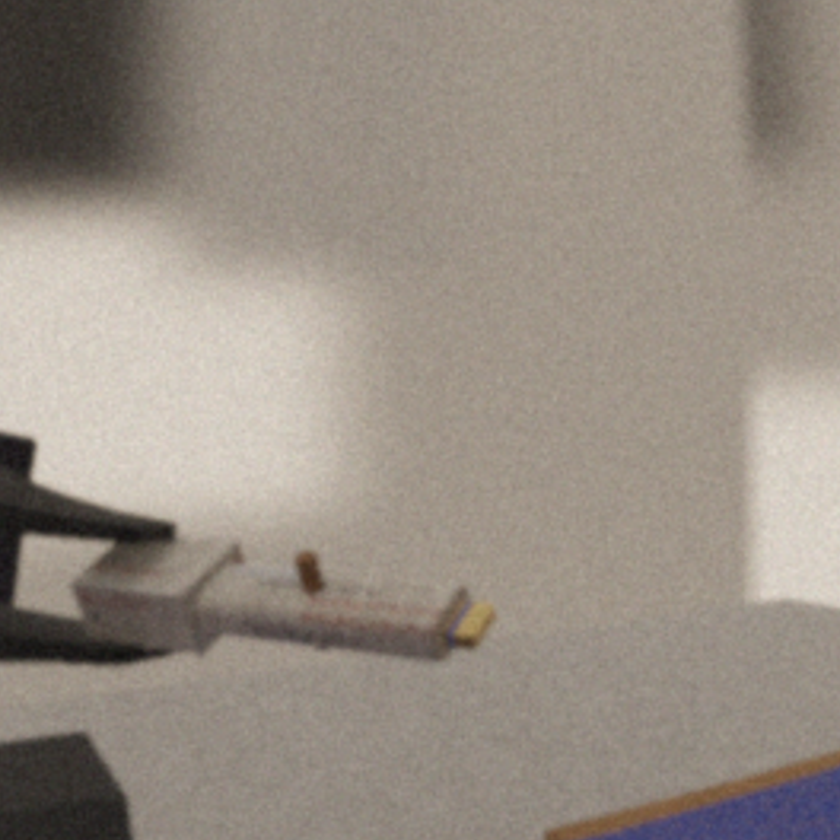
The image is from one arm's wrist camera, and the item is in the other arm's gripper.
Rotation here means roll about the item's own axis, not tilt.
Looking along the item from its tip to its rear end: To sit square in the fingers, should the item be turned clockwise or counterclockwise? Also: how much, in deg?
clockwise, 29°
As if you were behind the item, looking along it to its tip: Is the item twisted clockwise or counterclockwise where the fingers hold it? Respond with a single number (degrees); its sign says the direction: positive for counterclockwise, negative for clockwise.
-29
